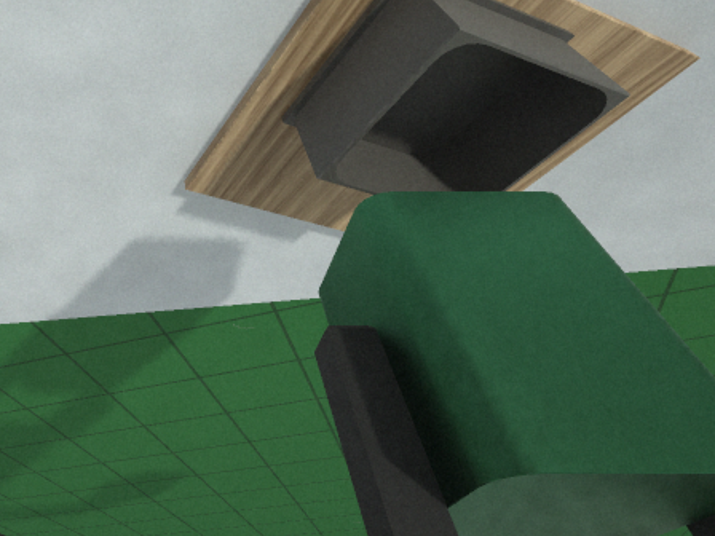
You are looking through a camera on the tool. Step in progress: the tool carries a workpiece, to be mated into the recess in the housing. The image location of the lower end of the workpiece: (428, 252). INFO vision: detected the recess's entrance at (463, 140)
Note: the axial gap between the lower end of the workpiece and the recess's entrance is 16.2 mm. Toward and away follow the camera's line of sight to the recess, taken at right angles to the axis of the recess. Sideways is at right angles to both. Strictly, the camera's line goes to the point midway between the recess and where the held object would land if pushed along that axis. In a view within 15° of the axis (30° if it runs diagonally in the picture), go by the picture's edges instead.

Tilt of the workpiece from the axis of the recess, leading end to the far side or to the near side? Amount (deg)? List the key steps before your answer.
If it were straight, the workpiece would be seen about 61° from end-on
It's seen about 61° from end-on
Its rear end leans 61 - 61 = 0°
Answer: 0 degrees
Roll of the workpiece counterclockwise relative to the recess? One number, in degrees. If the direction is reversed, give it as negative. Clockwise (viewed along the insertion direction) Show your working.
Across its leading end, its midline runs from (334, 252) to (522, 252)
Matched to the recess, that would run from (350, 231) to (500, 271)
So it's rolled about 21° counterclockwise
Answer: 21
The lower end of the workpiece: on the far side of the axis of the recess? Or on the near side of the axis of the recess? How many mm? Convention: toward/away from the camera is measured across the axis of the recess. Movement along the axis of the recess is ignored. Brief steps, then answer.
Leading end at (428, 252), recess at (463, 140)
Gap along the axis ≈ 16.2 mm
Pushed straight in, it lands at (397, 196)
Its miss has a component of 25.9 px to the far side
Scale that way ≈ 2.61 px/mm
Offset = 25.9 / 2.61 = 9.9 mm
Answer: 9.9 mm to the far side
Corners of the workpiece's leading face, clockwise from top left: (362, 191), (573, 191), (481, 301), (313, 301)
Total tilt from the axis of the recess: 0 degrees
